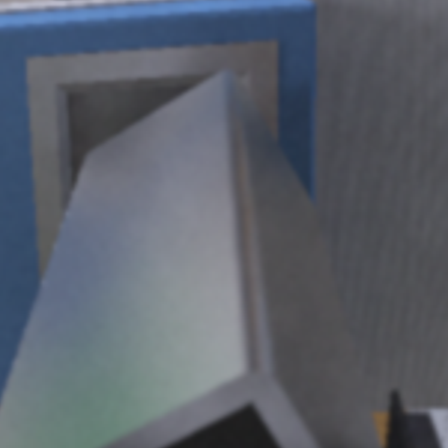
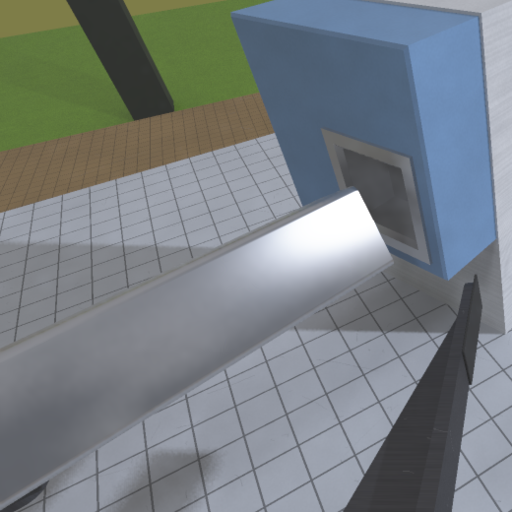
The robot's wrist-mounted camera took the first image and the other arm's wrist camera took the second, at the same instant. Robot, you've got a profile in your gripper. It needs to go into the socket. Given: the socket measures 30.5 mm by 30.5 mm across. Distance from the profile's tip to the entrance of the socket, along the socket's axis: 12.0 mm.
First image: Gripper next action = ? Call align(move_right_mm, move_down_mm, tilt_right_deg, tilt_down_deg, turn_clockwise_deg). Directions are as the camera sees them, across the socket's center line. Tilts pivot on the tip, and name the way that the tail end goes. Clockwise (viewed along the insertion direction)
align(-7.3, 0.2, 3, -4, 29)
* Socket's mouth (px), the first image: x=154, y=173
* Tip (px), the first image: x=198, y=185
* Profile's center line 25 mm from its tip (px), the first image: x=198, y=225
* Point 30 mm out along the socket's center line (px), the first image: x=159, y=207
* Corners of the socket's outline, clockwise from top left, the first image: x=66, y=94, x=238, y=83, x=240, y=250, x=75, y=259
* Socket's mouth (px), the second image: x=376, y=197
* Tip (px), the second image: x=355, y=230
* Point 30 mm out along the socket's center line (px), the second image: x=309, y=240
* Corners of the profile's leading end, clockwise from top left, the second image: x=319, y=198, x=354, y=184, x=395, y=264, x=356, y=268
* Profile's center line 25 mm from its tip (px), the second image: x=294, y=263
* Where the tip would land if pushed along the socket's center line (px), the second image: x=380, y=214
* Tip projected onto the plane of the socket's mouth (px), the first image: x=194, y=173
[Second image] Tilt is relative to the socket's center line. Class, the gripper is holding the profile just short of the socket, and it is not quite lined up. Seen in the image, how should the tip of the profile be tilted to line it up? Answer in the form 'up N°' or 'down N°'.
up 5°
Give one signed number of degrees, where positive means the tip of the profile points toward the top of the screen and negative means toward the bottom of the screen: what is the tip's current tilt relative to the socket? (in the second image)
-5
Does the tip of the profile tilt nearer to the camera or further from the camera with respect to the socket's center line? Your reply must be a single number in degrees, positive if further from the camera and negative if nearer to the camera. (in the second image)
0
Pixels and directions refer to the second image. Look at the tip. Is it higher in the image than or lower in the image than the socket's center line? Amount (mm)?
5.6 mm lower
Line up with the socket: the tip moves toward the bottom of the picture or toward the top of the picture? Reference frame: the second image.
Up
